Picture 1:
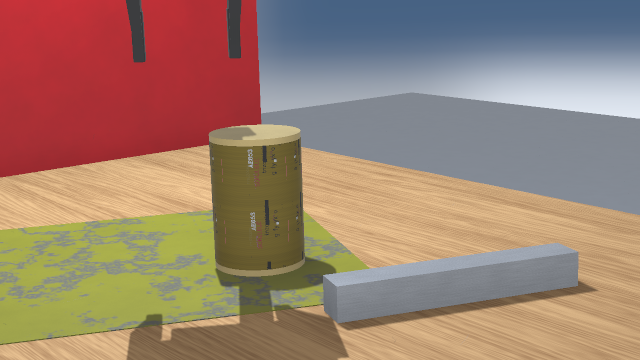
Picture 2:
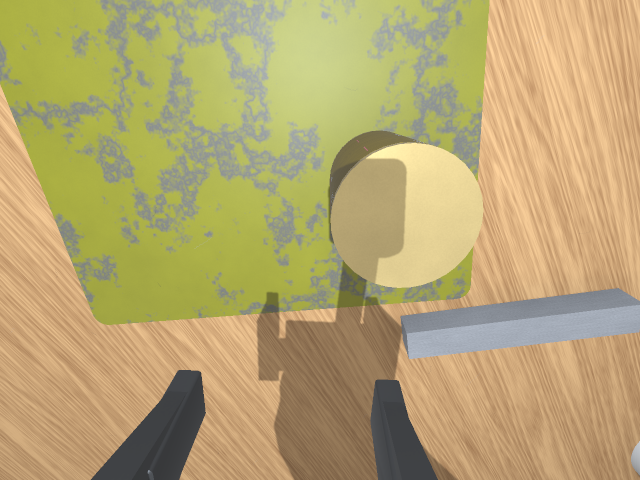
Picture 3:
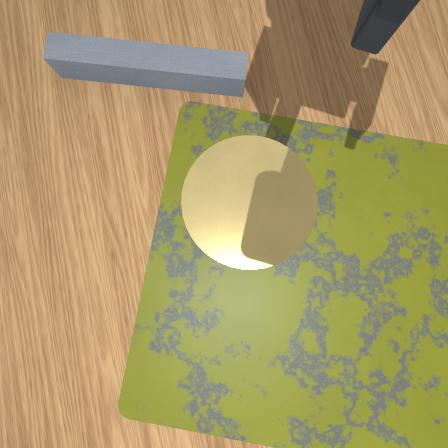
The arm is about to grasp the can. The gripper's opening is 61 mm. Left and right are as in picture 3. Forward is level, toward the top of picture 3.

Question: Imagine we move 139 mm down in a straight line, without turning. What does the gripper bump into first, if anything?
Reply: The can
